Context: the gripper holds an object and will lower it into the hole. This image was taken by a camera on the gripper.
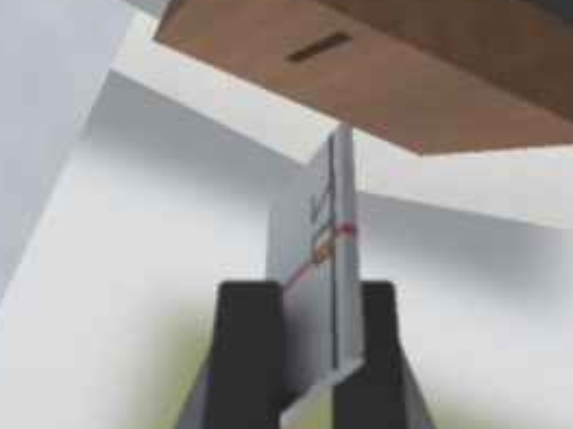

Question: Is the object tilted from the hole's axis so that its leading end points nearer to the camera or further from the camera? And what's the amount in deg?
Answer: Further, 29°
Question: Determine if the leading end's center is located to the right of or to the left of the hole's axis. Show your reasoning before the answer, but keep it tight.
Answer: Leading end at [308, 169], hole at [315, 49]
Gap along the axis ≈ 17.2 mm
Pushed straight in, it lands at [342, 65]
Its miss has a component of 30.3 px to the right
Scale that way ≈ 6.28 px/mm
Offset = 30.3 / 6.28 = 4.8 mm
So: Right
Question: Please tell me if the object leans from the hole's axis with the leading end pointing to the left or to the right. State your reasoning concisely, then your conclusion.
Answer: Leading end at [308, 169]
30 mm back along its center line: [305, 383]
If it were straight, that would be at [237, 387]
The difference has a component of 56.9 px to the right
At about 7.96 px/mm, that's 56.9 / 7.96 = 7.1 mm
Its back end leans asin(7.1 / 30) = 14° that way, so its leading end points to the left
So: Left
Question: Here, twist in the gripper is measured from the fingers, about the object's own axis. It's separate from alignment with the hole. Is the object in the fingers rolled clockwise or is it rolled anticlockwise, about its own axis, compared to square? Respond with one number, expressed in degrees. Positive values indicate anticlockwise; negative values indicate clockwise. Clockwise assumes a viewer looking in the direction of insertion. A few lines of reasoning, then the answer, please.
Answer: Across its leading end, its midline runs from [302, 167] to [314, 171]
Square in the fingers, that would run from [301, 169] to [315, 169]
So it's rolled about 27° clockwise
So: -27
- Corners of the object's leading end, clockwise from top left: [339, 121], [352, 125], [280, 211], [269, 208]
